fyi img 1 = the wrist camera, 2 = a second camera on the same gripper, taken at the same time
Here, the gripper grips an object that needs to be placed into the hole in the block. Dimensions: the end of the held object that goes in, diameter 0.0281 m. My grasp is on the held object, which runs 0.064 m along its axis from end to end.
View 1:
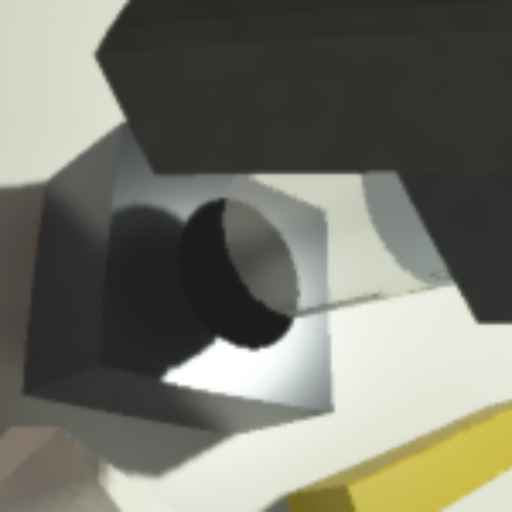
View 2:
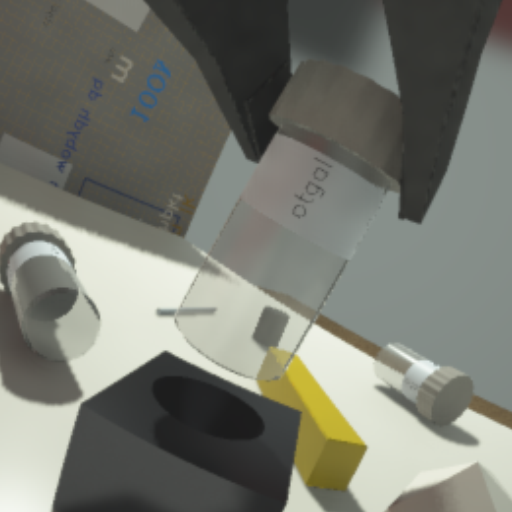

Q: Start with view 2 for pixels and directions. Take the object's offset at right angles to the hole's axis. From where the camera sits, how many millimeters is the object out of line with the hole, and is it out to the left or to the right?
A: 1.2 mm, to the left
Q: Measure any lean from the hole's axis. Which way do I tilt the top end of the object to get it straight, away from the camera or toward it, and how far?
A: Away from the camera, 2 degrees
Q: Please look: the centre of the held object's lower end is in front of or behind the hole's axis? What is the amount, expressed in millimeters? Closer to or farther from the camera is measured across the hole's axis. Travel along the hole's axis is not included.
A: in front, 4.1 mm
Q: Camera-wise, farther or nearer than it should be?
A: Nearer
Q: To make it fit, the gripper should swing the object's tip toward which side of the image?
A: Right
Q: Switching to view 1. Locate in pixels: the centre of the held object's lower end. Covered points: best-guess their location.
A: (287, 234)
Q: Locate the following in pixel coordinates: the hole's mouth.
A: (241, 273)
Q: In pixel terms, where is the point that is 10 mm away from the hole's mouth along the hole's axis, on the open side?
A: (276, 258)
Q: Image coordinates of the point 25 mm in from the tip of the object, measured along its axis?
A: (395, 200)
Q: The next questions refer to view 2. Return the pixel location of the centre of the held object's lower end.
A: (227, 347)
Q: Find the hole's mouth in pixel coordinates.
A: (208, 406)
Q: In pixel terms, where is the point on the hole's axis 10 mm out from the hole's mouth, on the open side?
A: (222, 372)
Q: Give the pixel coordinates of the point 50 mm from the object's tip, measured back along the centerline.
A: (335, 156)
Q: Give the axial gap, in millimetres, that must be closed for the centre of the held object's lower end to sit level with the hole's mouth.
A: 17.7 mm
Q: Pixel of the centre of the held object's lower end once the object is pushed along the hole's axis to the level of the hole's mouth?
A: (201, 410)
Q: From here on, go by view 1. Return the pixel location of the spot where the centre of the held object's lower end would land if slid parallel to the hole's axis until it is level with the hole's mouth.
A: (224, 263)
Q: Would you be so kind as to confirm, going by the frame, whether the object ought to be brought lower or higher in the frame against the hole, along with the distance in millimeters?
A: Lower, 2.9 mm
